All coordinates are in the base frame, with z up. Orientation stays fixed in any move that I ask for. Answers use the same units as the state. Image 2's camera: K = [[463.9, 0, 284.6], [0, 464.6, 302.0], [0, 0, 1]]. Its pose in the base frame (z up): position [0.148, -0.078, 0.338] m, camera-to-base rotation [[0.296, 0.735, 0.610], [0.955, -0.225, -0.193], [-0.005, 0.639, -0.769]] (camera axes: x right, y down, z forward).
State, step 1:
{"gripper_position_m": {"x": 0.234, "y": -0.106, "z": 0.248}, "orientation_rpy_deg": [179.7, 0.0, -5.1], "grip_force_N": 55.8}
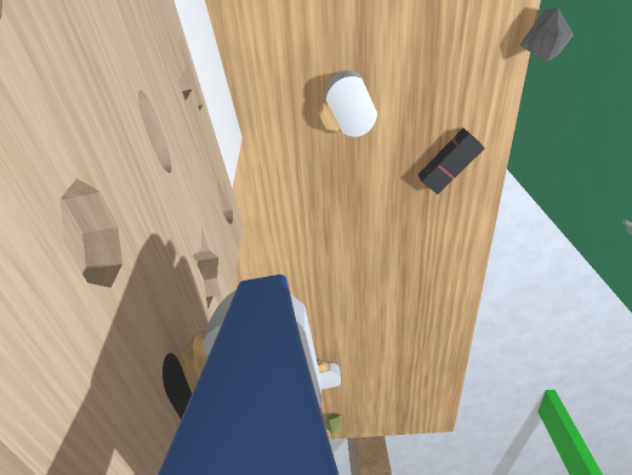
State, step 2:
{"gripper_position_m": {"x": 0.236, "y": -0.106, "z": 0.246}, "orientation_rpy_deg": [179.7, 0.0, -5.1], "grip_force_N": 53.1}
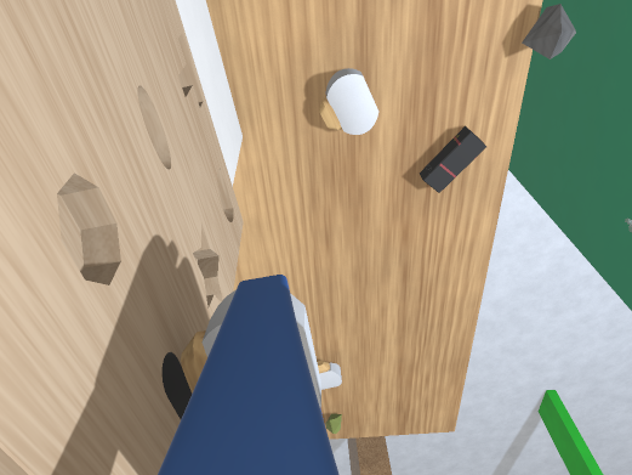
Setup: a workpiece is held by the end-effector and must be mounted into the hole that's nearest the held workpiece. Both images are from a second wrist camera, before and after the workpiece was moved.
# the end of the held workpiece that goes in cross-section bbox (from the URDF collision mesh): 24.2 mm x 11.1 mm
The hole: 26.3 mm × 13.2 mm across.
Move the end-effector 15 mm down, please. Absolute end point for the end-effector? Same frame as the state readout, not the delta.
{"x": 0.236, "y": -0.106, "z": 0.231}
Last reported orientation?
[179.7, 0.0, -5.1]
